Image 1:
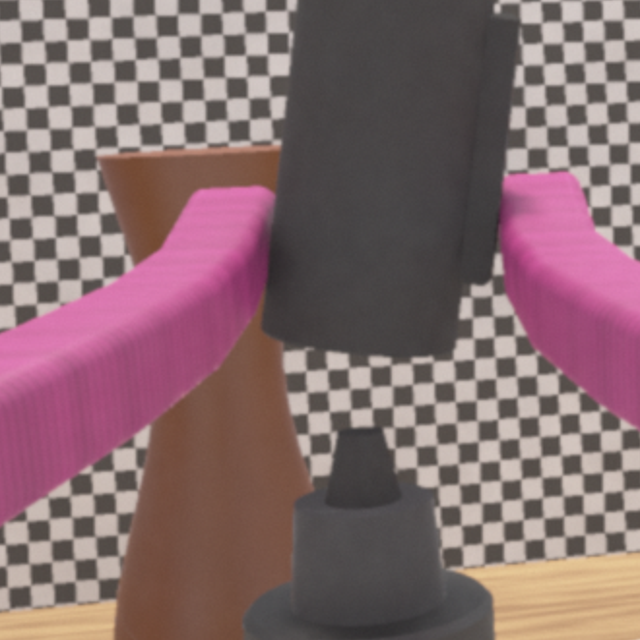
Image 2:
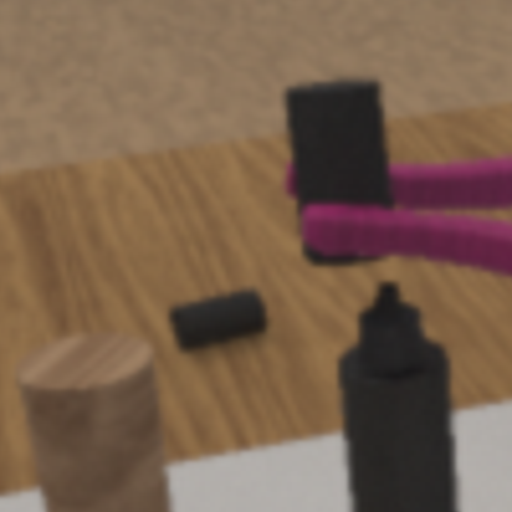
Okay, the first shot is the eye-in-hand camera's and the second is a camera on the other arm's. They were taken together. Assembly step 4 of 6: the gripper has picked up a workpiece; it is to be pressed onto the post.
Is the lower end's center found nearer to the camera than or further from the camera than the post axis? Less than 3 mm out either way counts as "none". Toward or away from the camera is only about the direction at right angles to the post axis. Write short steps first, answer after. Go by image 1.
Image 1: lower end at (358,340), post at (360,431)
Image 2: lower end at (351,255), post at (387,285)
Let g be the gap along the axis, d the offset away from image 1's camera, and s the offset to the right in image 1
s ≈ 0.3 mm
In image 1 it looks 7.5 mm out along the axis: 0.98 g + 0.21 d = 7.5
In image 2 it looks -5.7 mm across the axis (right is positive): -0.98 d - 0.21 s = -5.7
Solving: g = 6.4 mm, d = 5.8 mm
Answer: Further
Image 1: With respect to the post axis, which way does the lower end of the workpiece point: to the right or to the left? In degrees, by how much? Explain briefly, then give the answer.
Lower end at (358,340)
20 mm back along its center line: (385,100)
If it were straight, that would be at (346,99)
The difference has a component of 38.6 px to the right
At about 12.22 px/mm, that's 38.6 / 12.22 = 3.2 mm
Its upper end leans asin(3.2 / 20) = 9° that way, so its lower end points to the left
Answer: Left, 9°
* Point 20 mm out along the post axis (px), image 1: (347,180)
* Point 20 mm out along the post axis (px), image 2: (378,176)
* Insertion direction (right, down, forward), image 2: [0.03, 0.92, 0.39]
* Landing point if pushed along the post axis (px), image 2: (354,290)
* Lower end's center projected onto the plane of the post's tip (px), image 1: (362,416)
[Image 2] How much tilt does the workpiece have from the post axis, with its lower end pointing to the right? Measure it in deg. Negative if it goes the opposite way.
2
